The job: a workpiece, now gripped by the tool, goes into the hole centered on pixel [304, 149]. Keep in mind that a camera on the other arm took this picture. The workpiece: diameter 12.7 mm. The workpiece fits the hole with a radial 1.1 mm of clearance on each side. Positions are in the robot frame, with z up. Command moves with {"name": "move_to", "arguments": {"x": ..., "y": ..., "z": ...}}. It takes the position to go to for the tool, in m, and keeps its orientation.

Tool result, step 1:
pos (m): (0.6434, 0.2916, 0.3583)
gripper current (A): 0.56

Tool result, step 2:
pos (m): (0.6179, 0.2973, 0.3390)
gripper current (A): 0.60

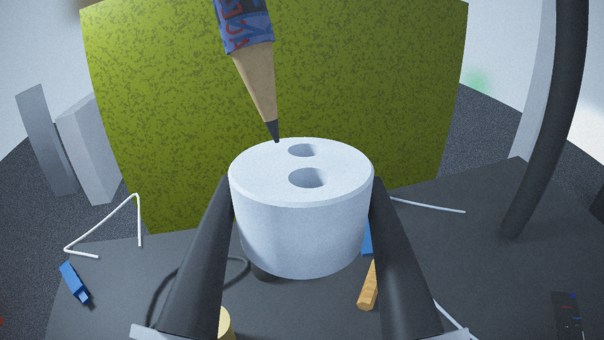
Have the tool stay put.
{"name": "move_to", "arguments": {"x": 0.6179, "y": 0.2973, "z": 0.3390}}

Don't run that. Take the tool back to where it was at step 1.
{"name": "move_to", "arguments": {"x": 0.6434, "y": 0.2916, "z": 0.3583}}
